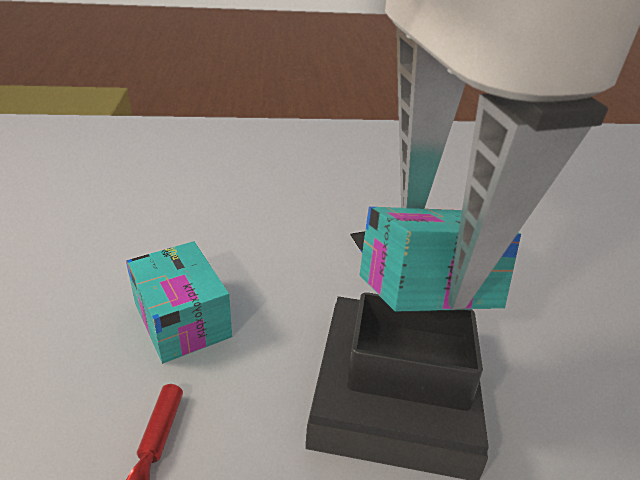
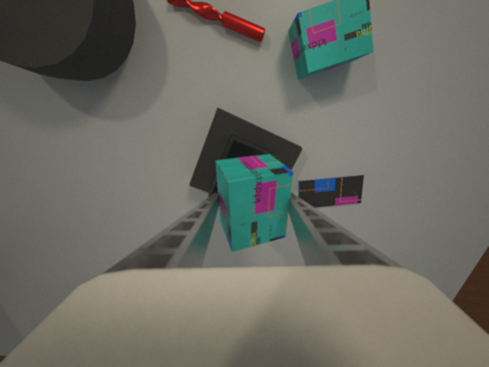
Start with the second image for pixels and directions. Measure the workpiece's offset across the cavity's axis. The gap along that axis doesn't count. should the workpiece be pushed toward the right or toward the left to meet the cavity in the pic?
toward the right
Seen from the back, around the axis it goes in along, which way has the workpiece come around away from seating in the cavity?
Counterclockwise
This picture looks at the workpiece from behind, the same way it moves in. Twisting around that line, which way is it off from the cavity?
Counterclockwise.
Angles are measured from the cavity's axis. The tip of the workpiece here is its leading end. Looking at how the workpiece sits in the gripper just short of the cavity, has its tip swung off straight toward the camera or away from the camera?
Its tip has swung 9° toward the camera.
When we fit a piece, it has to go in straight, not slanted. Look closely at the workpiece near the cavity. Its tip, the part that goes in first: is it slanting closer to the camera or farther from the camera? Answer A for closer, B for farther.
A
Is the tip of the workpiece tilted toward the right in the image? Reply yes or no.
no
